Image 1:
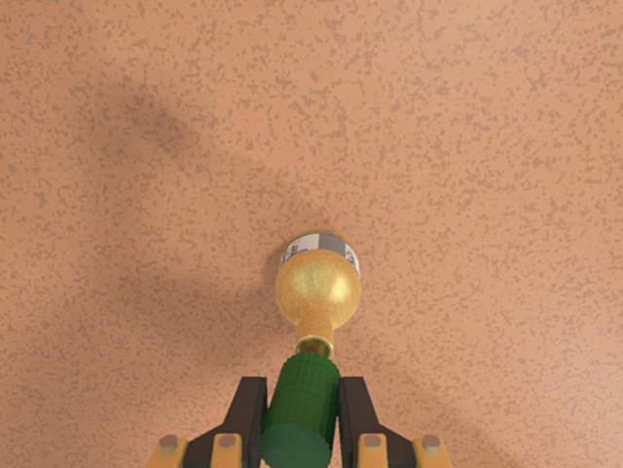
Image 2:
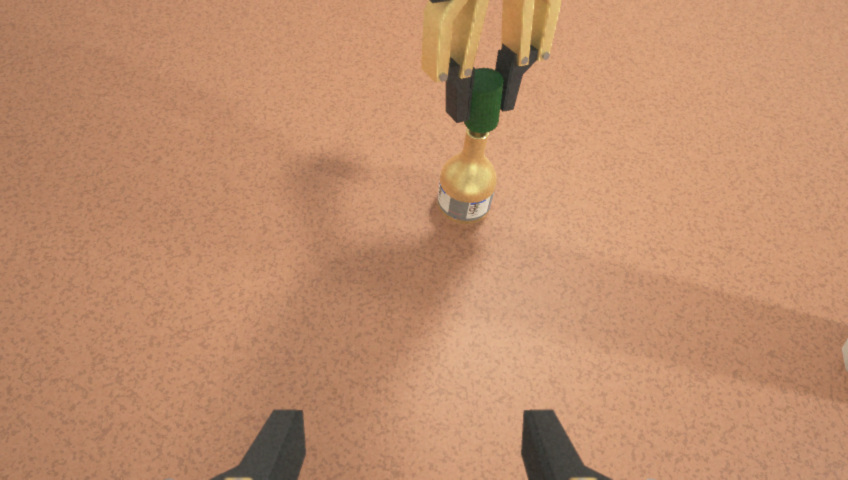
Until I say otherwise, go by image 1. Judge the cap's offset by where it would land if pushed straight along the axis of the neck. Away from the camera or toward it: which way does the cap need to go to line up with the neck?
toward

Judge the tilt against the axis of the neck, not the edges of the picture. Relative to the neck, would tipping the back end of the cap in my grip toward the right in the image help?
Yes

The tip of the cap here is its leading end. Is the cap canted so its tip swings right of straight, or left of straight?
Right
